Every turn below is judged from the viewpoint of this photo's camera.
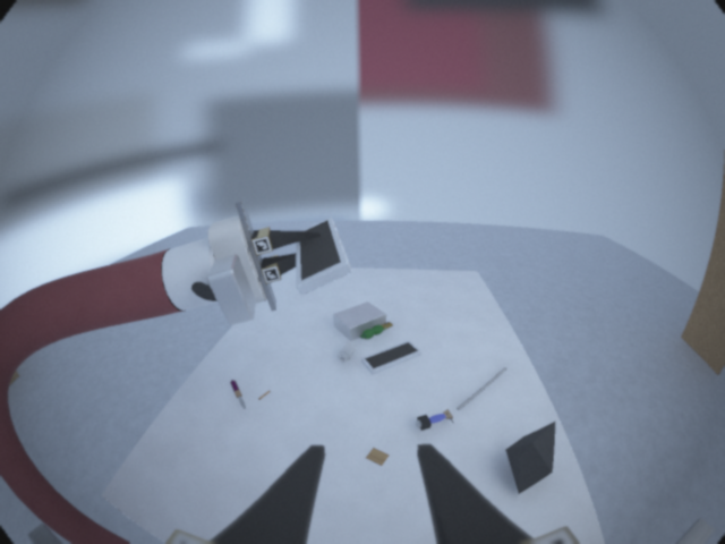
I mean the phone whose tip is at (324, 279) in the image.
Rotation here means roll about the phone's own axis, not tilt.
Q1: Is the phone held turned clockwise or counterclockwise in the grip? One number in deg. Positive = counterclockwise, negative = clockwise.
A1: 14
